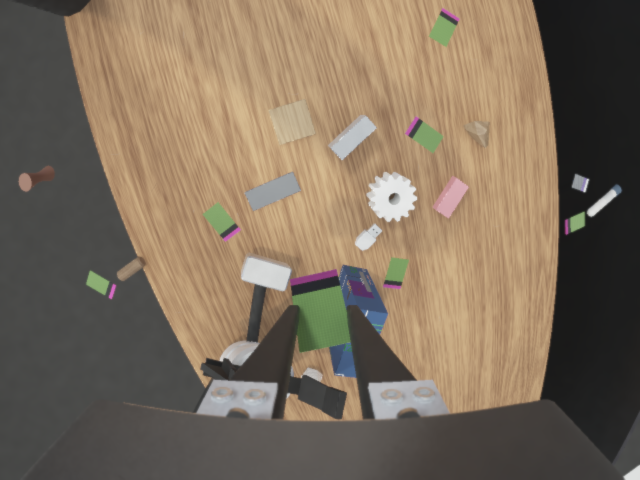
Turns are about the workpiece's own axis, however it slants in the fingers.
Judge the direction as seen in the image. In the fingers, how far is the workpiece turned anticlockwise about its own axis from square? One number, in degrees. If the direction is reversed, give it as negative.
9

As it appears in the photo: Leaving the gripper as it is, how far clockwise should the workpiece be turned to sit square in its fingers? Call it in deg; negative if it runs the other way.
9

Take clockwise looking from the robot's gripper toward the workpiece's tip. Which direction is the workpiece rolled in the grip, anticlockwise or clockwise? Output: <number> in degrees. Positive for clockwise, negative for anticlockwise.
-9

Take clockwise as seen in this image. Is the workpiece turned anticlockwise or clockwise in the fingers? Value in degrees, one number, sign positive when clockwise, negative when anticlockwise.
-9
